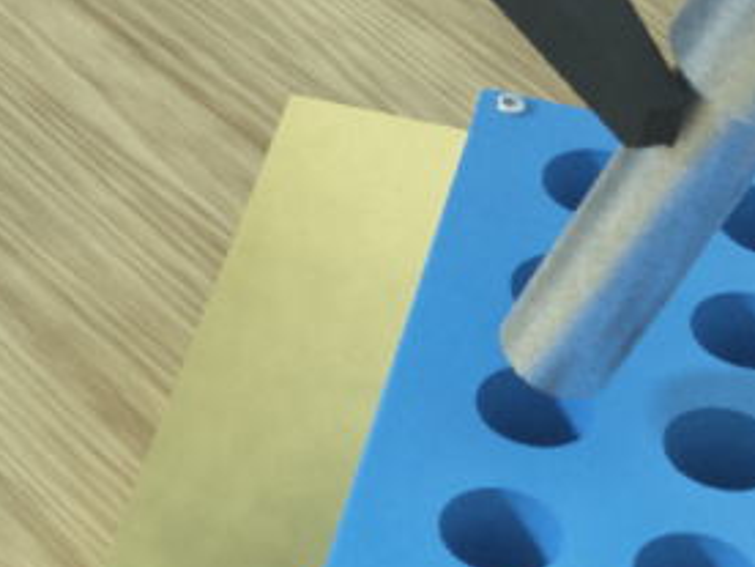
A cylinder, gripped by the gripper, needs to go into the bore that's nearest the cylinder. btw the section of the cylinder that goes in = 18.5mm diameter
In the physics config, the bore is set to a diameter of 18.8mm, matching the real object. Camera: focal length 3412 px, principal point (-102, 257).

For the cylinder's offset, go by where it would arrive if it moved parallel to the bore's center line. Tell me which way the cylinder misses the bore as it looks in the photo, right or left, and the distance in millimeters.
Right, 1 millimeter
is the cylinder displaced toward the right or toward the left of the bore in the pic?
toward the right
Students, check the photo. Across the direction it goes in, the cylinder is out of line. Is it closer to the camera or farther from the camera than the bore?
Closer
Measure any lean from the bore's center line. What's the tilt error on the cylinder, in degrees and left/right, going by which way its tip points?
18° left
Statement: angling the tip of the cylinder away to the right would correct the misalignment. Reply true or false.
true
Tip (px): (549, 362)
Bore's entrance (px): (535, 405)
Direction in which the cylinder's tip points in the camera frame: [-0.32, 0.67, 0.67]
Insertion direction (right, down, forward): [-0.02, 0.76, 0.65]
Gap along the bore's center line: 11 mm
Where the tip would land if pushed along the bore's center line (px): (539, 412)
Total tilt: 18 degrees
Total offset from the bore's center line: 2 mm
